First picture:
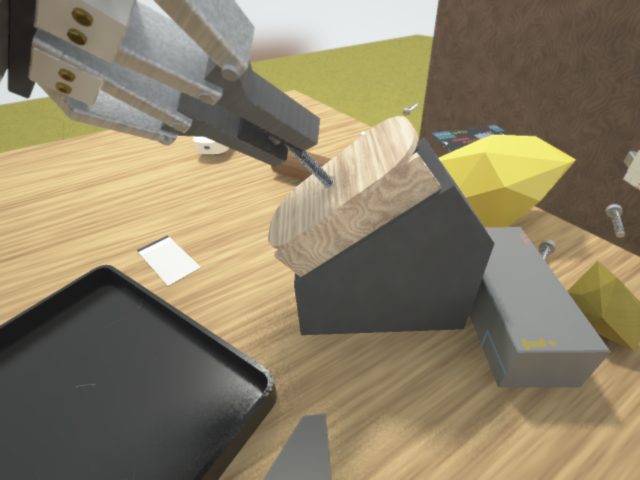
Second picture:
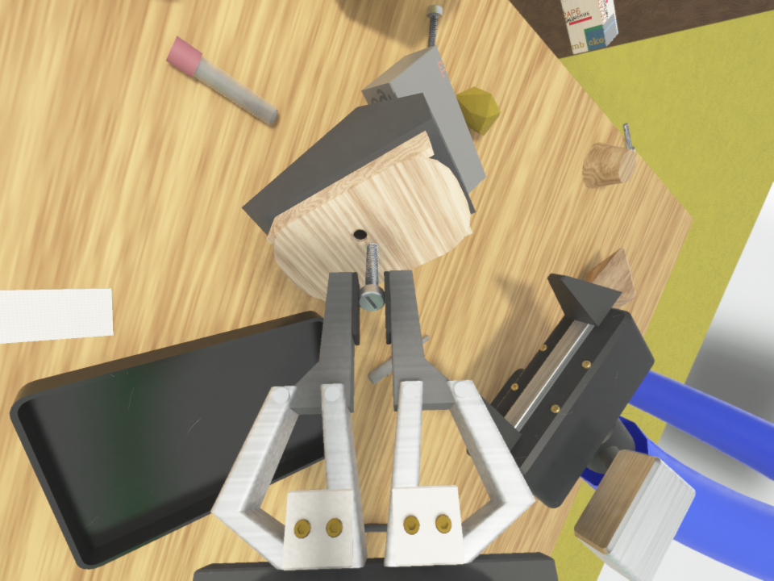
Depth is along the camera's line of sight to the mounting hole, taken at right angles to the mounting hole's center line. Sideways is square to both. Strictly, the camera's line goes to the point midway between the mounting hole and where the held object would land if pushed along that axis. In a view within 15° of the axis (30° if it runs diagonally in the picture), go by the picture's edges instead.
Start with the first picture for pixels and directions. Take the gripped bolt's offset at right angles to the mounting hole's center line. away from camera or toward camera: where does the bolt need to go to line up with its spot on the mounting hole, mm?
away from camera, 6 mm
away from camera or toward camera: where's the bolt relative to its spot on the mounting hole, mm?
toward camera, 6 mm
